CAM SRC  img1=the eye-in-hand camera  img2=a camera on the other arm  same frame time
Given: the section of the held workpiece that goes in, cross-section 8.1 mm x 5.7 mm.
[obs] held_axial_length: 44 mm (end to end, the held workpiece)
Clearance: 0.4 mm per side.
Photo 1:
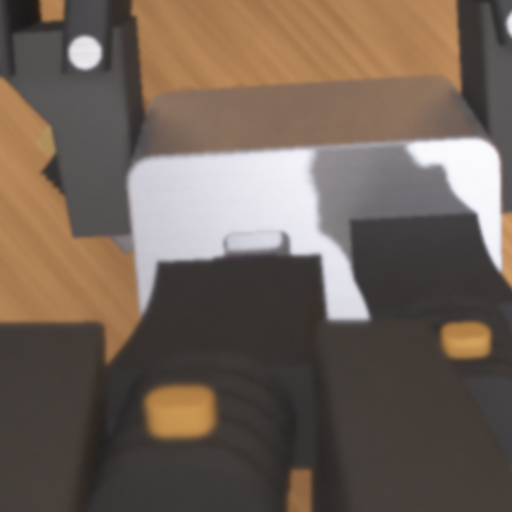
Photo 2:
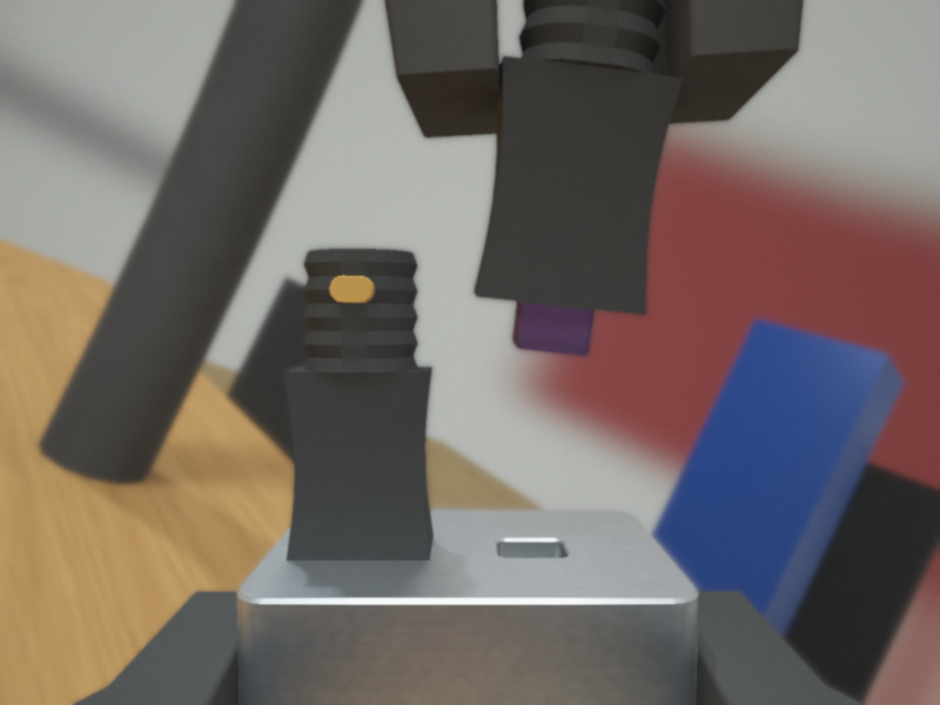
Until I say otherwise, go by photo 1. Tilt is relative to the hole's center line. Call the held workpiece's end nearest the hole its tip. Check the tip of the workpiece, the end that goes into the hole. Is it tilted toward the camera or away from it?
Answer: Away from it

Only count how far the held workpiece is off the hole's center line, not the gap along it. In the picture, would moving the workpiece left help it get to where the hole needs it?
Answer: No

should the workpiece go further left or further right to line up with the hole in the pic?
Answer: further right

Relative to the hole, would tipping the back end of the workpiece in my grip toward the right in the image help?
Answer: Yes

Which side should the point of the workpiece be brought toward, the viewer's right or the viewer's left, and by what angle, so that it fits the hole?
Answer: The viewer's left, 6°

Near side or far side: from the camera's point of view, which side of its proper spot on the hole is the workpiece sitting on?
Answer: Near side

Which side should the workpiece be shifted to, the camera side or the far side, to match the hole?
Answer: The far side, 11 mm.

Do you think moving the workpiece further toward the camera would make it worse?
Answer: Yes

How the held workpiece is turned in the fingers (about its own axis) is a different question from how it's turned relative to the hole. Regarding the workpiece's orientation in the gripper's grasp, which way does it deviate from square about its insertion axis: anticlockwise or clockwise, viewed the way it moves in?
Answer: Anticlockwise

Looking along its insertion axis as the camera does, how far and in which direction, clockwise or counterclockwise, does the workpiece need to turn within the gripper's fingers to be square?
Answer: It needs to turn 6° clockwise in the fingers.

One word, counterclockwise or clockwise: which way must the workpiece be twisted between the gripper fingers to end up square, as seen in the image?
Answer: clockwise
